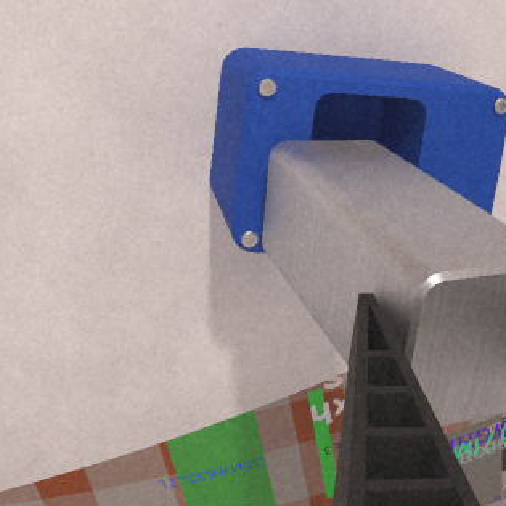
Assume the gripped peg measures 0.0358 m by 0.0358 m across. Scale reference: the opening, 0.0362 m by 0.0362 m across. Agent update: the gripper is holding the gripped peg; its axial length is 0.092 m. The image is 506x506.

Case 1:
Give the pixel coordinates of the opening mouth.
[366, 154]

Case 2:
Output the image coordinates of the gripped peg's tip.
[321, 197]

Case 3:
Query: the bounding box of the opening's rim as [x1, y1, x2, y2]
[301, 91, 428, 212]

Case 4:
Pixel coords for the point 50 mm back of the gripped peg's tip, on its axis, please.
[395, 265]

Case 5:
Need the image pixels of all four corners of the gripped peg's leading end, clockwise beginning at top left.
[273, 143], [378, 142], [365, 245], [263, 251]

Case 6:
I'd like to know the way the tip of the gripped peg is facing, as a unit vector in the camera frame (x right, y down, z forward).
[-0.22, -0.20, 0.96]

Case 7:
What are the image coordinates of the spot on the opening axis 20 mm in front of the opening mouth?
[389, 172]

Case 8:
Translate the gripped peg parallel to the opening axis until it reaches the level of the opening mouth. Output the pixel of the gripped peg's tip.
[318, 193]

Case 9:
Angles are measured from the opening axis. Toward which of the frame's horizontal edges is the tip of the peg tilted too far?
Toward the top edge

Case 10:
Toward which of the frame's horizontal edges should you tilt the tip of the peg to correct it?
Toward the bottom edge

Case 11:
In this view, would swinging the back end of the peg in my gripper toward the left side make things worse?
No

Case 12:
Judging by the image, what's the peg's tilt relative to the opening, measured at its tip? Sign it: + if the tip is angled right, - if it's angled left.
-5°

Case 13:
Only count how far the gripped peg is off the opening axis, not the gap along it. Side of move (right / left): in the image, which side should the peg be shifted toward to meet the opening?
Right

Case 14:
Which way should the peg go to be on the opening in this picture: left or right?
right

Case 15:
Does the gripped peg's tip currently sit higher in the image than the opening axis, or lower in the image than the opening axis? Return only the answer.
Lower

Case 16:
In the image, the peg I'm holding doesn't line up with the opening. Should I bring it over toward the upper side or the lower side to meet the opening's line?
upper

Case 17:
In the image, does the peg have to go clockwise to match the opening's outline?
Yes.

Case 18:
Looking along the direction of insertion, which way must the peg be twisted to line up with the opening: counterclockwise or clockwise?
clockwise
